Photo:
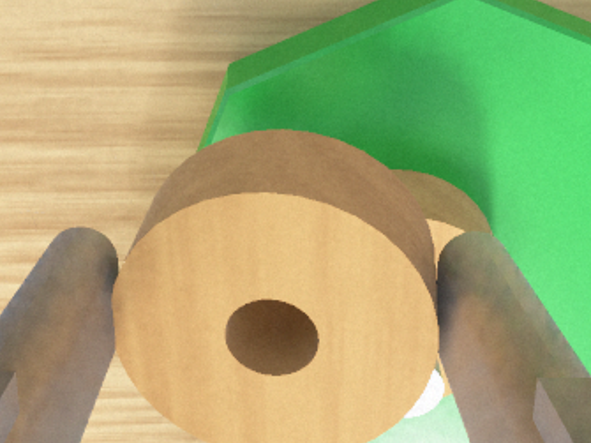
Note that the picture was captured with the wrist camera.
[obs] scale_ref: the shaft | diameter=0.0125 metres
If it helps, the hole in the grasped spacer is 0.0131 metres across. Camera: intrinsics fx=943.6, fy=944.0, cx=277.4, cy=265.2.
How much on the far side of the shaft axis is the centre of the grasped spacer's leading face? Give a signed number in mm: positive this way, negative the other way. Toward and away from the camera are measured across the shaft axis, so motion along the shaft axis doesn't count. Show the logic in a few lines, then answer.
Leading end at (286, 263), shaft at (408, 390)
Gap along the axis ≈ 4.1 mm
Pushed straight on, it lands at (286, 249)
Its miss has a component of 151.3 px toward the camera
Scale that way ≈ 4.84 px/mm
Offset = 151.3 / 4.84 = 31.3 mm
=> -31.3

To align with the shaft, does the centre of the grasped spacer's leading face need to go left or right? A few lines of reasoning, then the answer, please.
Leading end at (286, 263), shaft at (408, 390)
Gap along the axis ≈ 4.1 mm
Pushed straight on, it lands at (286, 249)
Its miss has a component of 106.5 px left
Scale that way ≈ 6.01 px/mm
Offset = 106.5 / 6.01 = 17.7 mm
=> right

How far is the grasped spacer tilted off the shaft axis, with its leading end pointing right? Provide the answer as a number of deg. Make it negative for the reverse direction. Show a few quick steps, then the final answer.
Leading end at (286, 263)
10 mm back along its center line: (279, 300)
If it were straight, that would be at (286, 300)
The difference has a component of 7.5 px left
At about 6.83 px/mm, that's 7.5 / 6.83 = 1.1 mm
Its tail end leans asin(1.1 / 10) = 6° that way, so its leading end points right
=> 6

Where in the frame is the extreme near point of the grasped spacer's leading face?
(268, 129)

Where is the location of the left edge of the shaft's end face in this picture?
(372, 393)

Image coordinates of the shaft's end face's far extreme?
(409, 417)

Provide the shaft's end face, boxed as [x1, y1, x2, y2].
[372, 362, 443, 417]

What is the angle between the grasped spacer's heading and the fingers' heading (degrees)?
14

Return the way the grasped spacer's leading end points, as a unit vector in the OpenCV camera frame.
[0.12, -0.54, 0.84]

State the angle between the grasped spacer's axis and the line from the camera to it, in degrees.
33

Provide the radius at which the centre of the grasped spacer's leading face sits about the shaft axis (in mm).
35.9
